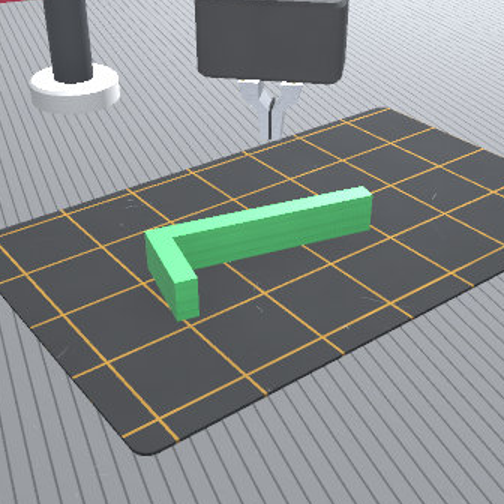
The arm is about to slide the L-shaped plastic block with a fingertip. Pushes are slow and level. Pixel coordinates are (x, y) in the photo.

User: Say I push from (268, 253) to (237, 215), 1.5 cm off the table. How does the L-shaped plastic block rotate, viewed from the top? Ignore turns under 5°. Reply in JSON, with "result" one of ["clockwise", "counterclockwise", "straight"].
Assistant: {"result": "counterclockwise"}
